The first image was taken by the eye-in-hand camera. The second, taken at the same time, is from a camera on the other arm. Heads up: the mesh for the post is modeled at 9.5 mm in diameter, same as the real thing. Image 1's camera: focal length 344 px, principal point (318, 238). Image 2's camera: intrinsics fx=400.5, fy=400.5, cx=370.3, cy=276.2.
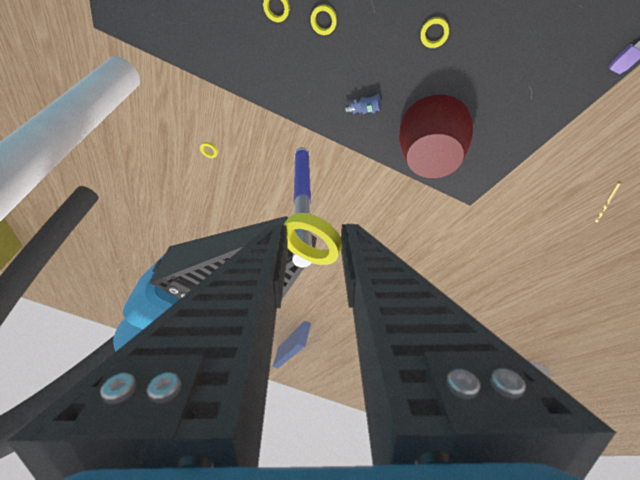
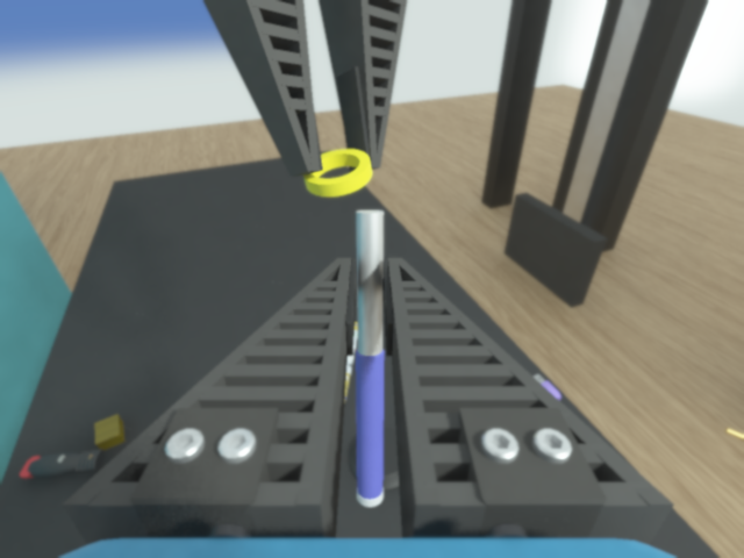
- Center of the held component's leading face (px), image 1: (314, 234)
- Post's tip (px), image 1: (302, 259)
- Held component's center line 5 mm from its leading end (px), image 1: (309, 243)
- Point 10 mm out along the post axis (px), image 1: (302, 274)
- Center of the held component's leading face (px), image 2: (339, 178)
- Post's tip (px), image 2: (369, 211)
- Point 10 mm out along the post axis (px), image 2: (369, 182)
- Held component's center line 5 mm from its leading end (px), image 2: (336, 166)
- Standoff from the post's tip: 10.7 mm
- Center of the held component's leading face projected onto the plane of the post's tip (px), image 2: (339, 205)
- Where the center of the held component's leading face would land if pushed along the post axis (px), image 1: (313, 220)
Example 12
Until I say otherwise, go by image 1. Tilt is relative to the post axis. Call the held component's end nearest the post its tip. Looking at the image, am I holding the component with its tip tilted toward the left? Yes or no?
No
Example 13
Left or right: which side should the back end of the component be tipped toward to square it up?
Right
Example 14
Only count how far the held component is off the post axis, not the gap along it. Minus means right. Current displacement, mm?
-5.5 mm
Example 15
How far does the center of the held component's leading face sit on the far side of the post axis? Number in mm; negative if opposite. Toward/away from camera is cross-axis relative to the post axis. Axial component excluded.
-23.5
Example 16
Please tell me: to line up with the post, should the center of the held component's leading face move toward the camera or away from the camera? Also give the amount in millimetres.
Away, 23.5 mm
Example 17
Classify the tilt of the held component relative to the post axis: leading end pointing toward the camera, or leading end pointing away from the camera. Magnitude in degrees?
Toward, 14.7 degrees
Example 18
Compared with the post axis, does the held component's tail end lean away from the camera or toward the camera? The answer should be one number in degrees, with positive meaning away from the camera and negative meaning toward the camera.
14.7
